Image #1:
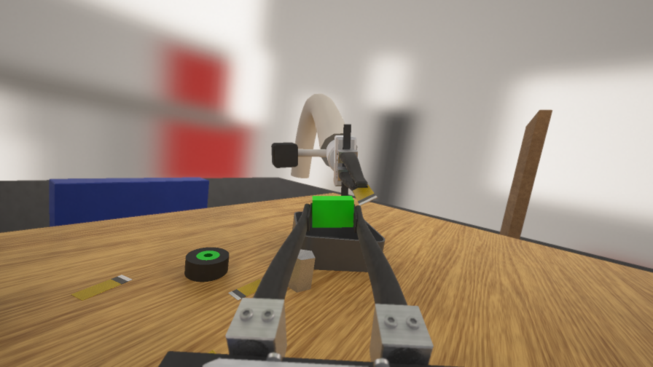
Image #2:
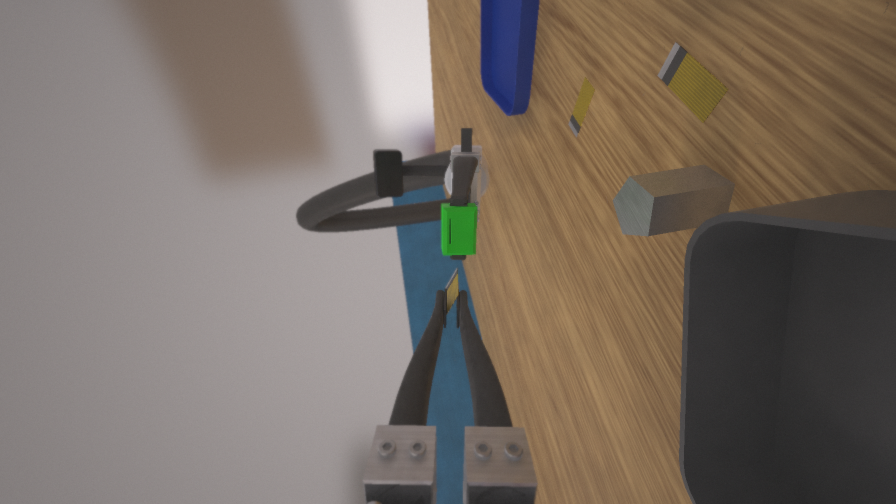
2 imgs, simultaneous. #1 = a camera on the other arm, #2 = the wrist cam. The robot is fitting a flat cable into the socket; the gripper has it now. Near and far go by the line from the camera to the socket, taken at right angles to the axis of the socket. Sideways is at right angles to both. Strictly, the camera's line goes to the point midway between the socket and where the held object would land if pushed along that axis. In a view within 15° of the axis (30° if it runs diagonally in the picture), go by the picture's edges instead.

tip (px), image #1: [368, 201]
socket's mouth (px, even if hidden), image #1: [330, 200]
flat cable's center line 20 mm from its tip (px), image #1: [363, 193]
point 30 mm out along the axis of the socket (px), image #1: [328, 192]
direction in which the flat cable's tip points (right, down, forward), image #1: [0.05, 0.29, -0.95]
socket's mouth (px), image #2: [450, 231]
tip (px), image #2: [451, 277]
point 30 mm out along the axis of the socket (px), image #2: [455, 246]
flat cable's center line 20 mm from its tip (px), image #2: [451, 290]
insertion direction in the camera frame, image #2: [-0.08, -0.33, 0.94]
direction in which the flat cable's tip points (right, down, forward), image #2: [0.01, -0.34, 0.94]
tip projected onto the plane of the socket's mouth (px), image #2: [451, 277]
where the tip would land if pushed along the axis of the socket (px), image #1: [368, 201]
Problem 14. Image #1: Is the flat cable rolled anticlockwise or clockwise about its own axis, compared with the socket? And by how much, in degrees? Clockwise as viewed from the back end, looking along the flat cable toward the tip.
28° clockwise
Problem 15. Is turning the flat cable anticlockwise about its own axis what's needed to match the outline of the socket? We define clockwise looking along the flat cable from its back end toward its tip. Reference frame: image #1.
yes
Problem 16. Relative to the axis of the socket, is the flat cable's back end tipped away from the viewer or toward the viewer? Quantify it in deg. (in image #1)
5° toward
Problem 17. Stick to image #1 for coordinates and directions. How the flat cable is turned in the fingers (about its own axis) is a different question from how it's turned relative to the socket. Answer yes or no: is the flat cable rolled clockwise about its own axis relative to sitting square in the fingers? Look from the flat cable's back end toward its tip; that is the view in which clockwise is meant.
yes
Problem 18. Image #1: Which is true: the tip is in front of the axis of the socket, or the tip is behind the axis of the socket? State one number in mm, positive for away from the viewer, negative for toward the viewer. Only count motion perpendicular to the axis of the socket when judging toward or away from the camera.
16.5
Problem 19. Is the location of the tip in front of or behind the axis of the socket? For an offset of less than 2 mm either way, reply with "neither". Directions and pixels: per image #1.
behind
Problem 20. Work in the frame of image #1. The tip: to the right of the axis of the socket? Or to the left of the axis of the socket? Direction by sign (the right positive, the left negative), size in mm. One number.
28.1
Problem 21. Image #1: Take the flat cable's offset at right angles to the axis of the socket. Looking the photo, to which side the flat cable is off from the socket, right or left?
Right
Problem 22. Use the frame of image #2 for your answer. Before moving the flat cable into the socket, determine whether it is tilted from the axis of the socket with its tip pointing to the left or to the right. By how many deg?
5° right
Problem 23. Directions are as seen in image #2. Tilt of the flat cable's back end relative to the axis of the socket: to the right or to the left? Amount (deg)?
5° left
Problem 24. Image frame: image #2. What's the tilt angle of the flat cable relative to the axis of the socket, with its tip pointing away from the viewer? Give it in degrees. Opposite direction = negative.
1
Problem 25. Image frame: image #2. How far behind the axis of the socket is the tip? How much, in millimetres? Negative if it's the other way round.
31.8
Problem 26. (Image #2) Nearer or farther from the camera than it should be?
farther
